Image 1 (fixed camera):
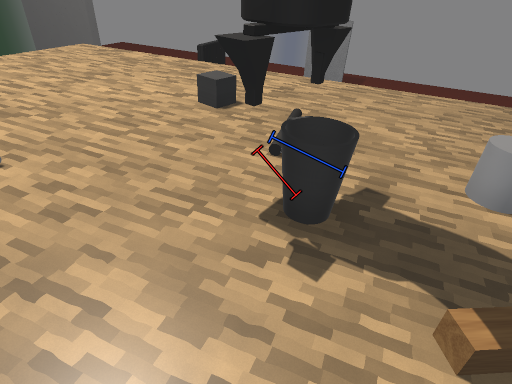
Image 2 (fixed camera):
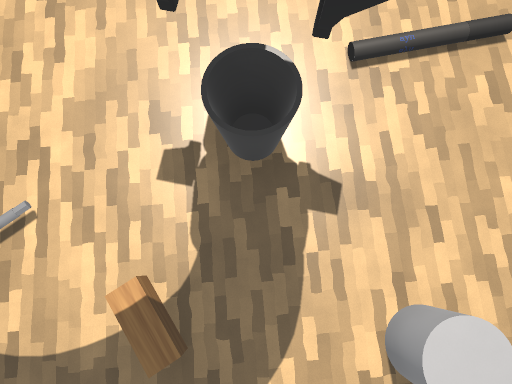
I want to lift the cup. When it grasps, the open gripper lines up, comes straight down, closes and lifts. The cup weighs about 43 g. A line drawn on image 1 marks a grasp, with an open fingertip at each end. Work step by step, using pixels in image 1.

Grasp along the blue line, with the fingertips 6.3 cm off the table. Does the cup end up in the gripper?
Open fingertips: (271, 136) and (343, 172)
Way in: clear.
The fingers overlap it by 1.6 cm from their tips.
Width at the pads: 5.6 cm
Once gripped, the pads press on it about 20° from head-on.
Weight: about 43 g
Center of mass: (312, 174), 1.5 cm horizontally from the middle of where it's gripped
The pads can hold that.
Answer: Yes.
